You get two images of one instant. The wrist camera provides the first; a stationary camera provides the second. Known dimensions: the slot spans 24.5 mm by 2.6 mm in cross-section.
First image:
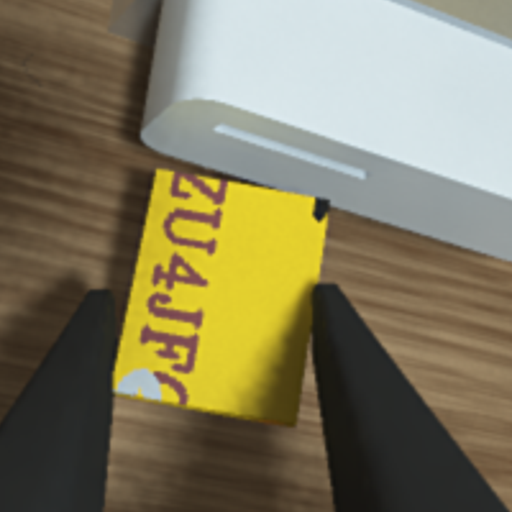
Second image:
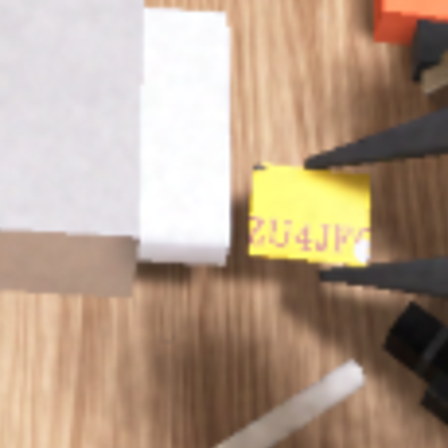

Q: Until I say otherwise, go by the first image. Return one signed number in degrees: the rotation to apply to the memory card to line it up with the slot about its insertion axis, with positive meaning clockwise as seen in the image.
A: 23

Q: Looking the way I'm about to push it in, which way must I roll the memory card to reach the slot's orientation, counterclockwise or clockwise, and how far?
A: Clockwise, 23°.

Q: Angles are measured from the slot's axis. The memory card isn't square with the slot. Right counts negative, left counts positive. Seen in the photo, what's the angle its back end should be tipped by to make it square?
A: -2°

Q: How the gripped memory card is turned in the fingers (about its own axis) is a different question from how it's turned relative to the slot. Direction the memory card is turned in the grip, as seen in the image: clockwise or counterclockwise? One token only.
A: clockwise

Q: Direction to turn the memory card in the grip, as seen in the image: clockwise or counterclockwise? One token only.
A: counterclockwise

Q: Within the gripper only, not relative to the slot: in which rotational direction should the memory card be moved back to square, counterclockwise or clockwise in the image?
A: Counterclockwise

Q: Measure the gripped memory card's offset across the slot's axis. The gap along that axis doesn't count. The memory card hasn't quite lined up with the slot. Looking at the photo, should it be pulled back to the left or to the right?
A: It should be pulled back to the right.

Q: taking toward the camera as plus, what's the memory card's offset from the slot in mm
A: +1.6 mm

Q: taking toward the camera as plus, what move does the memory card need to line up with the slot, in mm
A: -1.6 mm

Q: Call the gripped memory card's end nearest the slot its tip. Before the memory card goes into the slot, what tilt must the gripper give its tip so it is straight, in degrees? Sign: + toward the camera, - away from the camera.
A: +3°

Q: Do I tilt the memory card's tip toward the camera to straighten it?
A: Yes.
